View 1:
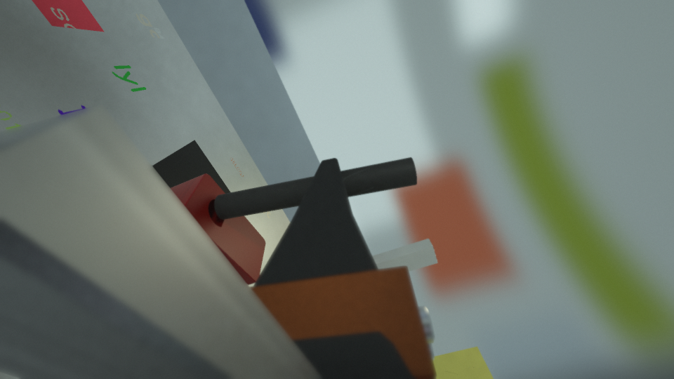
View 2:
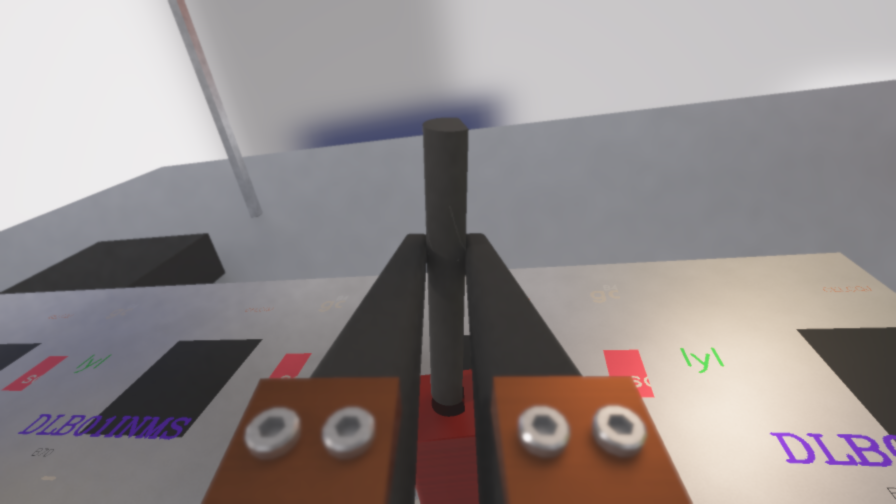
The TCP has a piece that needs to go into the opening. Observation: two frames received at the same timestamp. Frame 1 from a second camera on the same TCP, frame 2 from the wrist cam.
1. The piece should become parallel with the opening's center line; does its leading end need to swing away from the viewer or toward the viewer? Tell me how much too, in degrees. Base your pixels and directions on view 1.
0 deg

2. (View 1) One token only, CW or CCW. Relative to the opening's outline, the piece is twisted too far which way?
CCW

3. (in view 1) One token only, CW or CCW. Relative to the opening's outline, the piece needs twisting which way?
CW

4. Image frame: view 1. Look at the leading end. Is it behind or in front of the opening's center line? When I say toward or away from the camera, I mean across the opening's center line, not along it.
behind

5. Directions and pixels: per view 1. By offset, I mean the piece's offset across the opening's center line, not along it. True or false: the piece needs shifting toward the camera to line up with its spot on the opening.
True

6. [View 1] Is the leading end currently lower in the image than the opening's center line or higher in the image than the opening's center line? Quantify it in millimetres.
higher, 2.1 mm

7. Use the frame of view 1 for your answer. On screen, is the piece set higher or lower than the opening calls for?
higher

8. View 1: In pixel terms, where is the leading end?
[222, 207]

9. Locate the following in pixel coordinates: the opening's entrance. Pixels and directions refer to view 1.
[219, 213]

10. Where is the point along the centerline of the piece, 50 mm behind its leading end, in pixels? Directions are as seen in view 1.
[326, 187]

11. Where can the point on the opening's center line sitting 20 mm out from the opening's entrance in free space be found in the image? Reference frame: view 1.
[257, 198]

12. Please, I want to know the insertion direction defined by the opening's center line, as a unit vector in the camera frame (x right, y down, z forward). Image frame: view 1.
[-0.93, 0.34, 0.16]

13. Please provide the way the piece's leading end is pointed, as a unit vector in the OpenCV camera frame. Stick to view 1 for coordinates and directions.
[-0.97, 0.18, 0.14]

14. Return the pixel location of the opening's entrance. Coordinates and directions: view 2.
[451, 400]

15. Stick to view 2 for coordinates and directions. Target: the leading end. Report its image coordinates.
[448, 390]

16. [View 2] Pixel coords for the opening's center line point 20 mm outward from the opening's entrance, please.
[442, 352]

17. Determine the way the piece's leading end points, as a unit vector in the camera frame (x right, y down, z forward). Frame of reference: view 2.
[0.00, 0.85, 0.52]

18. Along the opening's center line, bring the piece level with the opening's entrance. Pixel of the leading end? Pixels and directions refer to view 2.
[449, 393]

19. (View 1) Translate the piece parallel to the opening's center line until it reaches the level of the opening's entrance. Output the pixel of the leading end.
[219, 207]

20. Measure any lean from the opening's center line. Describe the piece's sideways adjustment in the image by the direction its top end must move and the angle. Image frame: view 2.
Left, 8°
